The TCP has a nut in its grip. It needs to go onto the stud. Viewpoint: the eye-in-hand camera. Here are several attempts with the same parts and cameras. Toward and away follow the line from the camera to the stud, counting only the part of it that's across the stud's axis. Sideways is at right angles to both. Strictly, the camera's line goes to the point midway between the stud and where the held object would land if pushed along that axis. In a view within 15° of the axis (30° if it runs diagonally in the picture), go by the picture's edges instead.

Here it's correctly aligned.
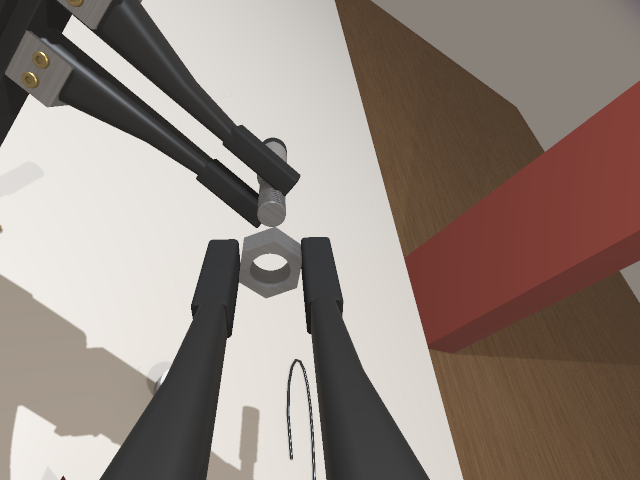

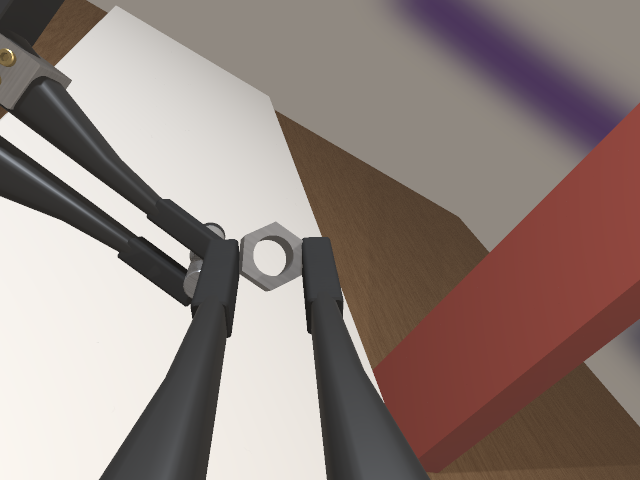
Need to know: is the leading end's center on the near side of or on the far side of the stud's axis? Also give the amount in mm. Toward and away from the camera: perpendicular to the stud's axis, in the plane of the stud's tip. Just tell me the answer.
11.8 mm to the near side
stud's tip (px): (199, 285)

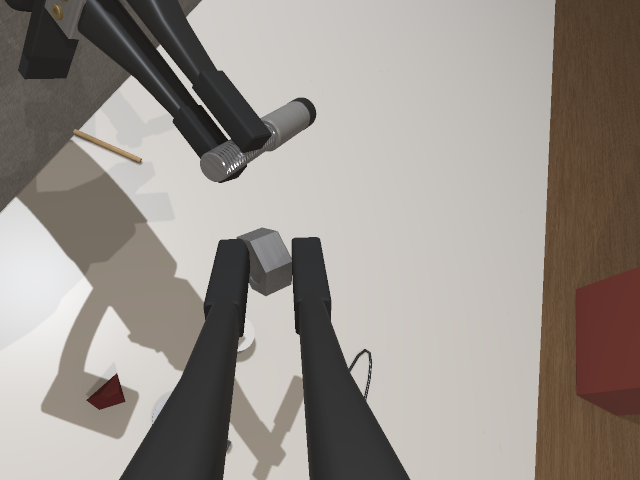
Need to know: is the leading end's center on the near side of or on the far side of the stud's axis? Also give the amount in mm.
9.6 mm to the near side
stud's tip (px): (212, 168)
